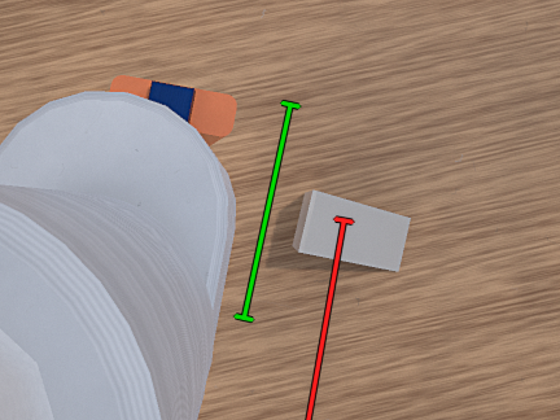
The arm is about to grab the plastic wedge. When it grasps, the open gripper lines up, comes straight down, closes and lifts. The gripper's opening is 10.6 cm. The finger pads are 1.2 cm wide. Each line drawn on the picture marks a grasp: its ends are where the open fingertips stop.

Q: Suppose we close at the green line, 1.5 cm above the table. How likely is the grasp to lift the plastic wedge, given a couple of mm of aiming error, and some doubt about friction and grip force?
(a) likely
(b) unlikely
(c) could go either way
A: b
